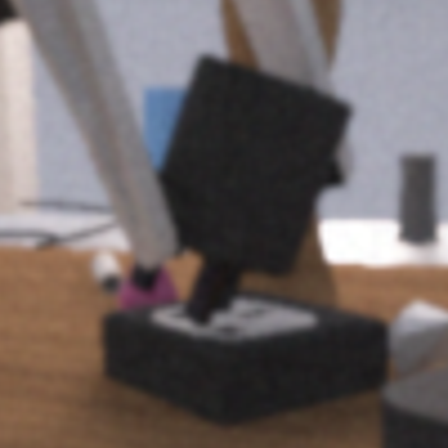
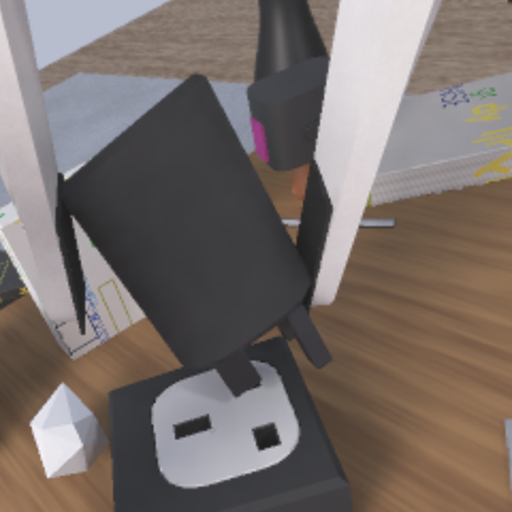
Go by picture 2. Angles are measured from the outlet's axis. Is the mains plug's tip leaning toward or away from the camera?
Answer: It's leaning toward the camera.
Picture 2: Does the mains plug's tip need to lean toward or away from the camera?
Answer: It needs to lean away from the camera.
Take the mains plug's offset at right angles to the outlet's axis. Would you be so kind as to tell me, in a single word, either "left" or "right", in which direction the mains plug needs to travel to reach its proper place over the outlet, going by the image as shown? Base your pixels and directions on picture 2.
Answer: left
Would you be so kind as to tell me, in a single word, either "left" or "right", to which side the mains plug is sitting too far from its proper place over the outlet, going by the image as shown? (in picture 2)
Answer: right
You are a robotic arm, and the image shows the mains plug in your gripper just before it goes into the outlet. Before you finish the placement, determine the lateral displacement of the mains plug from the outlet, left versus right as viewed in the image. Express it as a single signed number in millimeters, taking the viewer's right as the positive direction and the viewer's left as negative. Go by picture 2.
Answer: +15.8 mm
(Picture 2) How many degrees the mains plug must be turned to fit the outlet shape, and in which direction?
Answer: 8.1° clockwise
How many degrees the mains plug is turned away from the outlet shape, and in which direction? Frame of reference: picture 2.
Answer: 8.1° counterclockwise
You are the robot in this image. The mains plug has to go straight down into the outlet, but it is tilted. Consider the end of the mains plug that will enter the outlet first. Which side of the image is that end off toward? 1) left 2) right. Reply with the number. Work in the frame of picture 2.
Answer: 2
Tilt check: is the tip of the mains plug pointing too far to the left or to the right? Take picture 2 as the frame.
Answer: right
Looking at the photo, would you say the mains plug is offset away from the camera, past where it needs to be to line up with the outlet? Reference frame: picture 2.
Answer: Yes
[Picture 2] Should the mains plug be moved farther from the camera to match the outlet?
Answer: No
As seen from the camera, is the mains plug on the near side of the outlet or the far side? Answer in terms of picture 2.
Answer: far
